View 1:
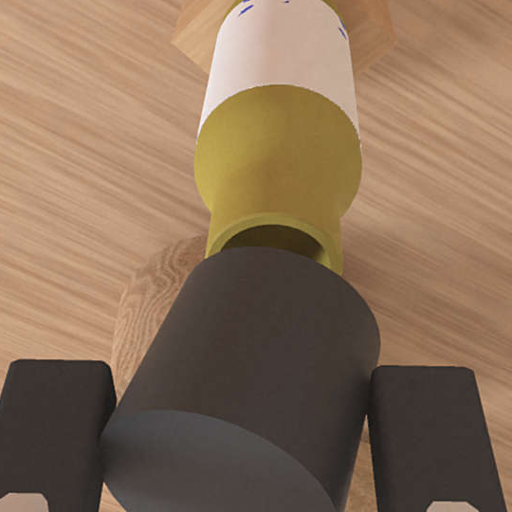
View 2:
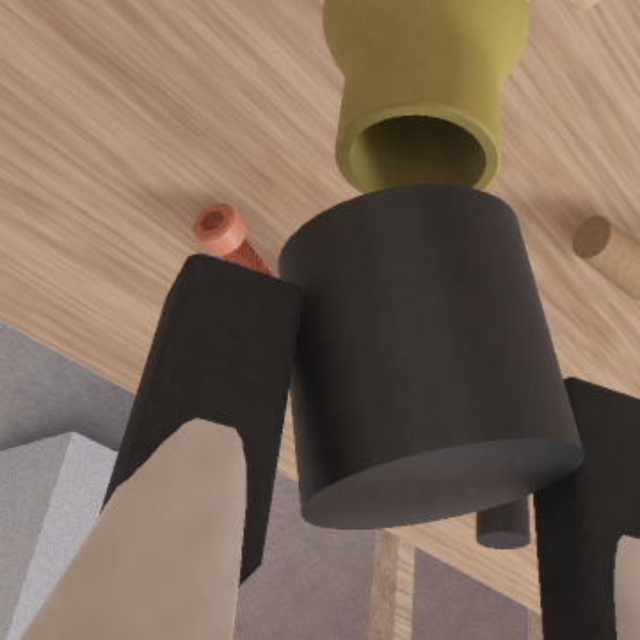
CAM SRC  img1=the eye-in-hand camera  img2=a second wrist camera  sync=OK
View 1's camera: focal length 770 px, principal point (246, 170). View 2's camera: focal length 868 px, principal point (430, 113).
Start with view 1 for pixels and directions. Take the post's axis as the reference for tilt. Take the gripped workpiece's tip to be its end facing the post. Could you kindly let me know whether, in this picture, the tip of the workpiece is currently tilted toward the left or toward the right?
The tip is tilted toward the right.
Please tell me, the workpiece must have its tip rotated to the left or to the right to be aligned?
To the left.
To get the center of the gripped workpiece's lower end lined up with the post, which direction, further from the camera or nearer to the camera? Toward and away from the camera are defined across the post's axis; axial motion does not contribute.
Further
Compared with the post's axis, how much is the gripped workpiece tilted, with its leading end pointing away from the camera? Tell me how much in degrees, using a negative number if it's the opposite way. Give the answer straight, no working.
0
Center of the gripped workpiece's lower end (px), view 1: (278, 325)
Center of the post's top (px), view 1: (273, 268)
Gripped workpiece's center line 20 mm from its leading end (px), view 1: (220, 478)
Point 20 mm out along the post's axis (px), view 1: (267, 400)
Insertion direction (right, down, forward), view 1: [0.06, -0.58, 0.82]
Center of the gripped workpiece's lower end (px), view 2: (400, 248)
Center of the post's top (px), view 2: (417, 161)
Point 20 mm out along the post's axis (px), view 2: (407, 337)
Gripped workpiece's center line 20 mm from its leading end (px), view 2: (440, 463)
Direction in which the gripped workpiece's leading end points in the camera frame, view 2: [-0.19, -0.79, 0.58]
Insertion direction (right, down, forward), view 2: [0.03, -0.73, 0.68]
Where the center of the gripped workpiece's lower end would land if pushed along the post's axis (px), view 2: (405, 164)
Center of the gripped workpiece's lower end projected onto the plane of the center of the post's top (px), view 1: (280, 262)
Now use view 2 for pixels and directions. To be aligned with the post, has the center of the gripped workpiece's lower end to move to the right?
Yes
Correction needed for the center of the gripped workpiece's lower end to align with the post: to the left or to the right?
Right
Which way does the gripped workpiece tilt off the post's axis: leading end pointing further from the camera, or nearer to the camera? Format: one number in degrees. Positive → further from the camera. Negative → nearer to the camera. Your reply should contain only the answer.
-6
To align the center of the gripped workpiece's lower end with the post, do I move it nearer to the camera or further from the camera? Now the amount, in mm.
Nearer, 0.6 mm
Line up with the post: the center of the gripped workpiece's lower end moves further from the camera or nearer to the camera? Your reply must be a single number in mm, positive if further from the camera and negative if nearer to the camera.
-0.6
